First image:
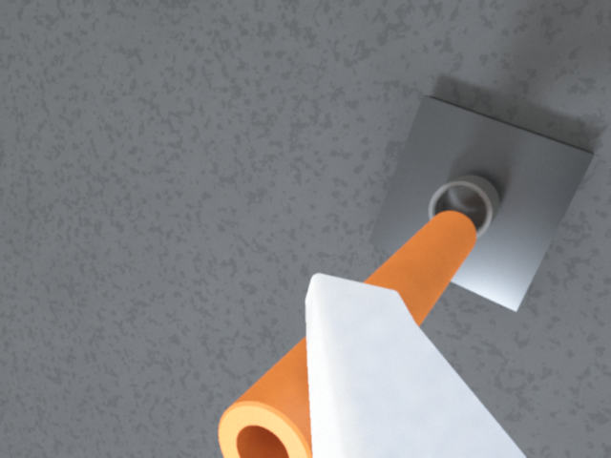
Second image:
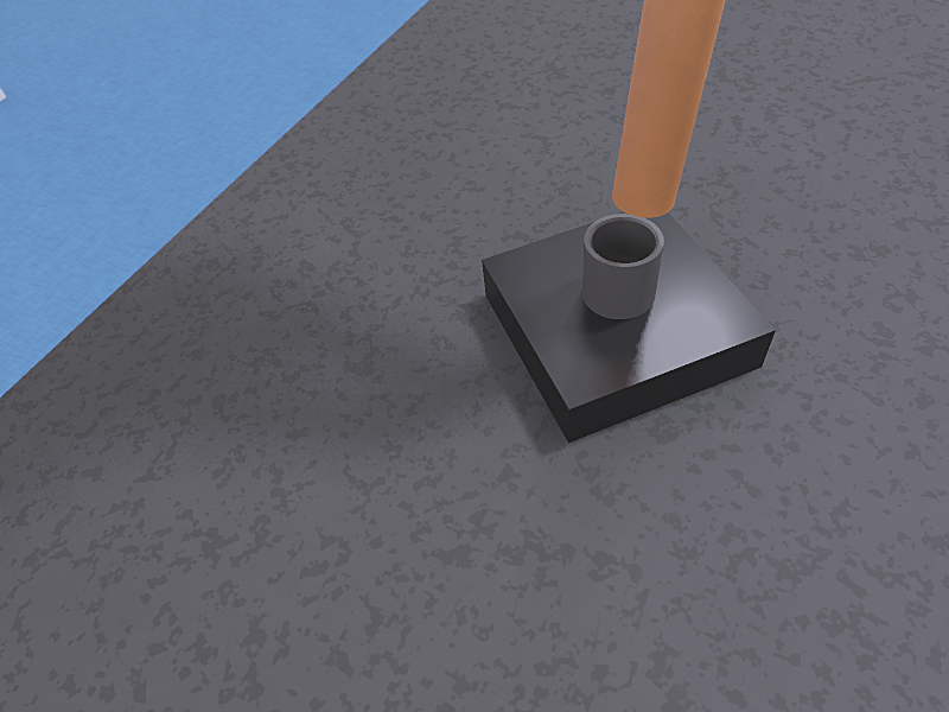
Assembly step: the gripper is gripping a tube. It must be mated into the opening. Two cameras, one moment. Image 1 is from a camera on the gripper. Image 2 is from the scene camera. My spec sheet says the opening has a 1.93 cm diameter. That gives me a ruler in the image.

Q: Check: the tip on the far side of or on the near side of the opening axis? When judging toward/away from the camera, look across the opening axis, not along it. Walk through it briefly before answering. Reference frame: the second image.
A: The second image: tip at [643, 198], opening at [623, 239]
The first image: tip at [451, 234], opening at [459, 212]
Let g be the gap along the axis, d the offset away from the second image's camera, and s the offset to the right in the second image
s ≈ 4.3 mm
In the second image it looks 12.1 mm out along the axis: 0.74 g + 0.67 d - 0.01 s = 12.1
In the first image it looks 4.2 mm across the axis (down is positive): 0.99 d - 0.14 s = 4.2
Solving: g = 12.0 mm, d = 4.9 mm
Answer: far side
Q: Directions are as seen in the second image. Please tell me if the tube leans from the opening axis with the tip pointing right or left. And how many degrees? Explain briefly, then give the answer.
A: Tip at [643, 198]
50 mm back along its center line: [679, 24]
If it were straight, that would be at [663, 28]
The difference has a component of 15.1 px right
At about 4.37 px/mm, that's 15.1 / 4.37 = 3.5 mm
Its back end leans asin(3.5 / 50) = 4° that way, so its tip points left
Answer: 4 degrees left
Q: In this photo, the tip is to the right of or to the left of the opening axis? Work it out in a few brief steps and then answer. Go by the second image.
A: Tip at [643, 198], opening at [623, 239]
Gap along the axis ≈ 12.0 mm
Pushed straight in, it lands at [639, 229]
Its miss has a component of 14.6 px right
Scale that way ≈ 3.36 px/mm
Offset = 14.6 / 3.36 = 4.3 mm
Answer: right
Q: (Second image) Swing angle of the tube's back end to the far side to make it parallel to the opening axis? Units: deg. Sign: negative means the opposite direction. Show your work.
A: Tip at [643, 198]
50 mm back along its center line: [679, 24]
If it were straight, that would be at [663, 28]
The difference has a component of 4.5 px to the far side
At about 2.09 px/mm, that's 4.5 / 2.09 = 2.2 mm
Its back end leans asin(2.2 / 50) = 3° that way, so its tip points to the near side
Answer: -3
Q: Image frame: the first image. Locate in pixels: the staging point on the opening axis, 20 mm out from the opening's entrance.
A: [449, 221]
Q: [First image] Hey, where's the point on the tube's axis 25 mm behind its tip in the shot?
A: [433, 255]
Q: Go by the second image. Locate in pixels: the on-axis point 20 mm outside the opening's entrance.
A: [629, 185]
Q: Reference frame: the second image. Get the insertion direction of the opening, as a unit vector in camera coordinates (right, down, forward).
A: [0.09, 0.62, 0.78]
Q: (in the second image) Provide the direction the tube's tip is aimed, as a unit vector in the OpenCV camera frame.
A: [0.02, 0.65, 0.76]
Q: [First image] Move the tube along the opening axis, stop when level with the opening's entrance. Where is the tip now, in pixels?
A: [457, 228]
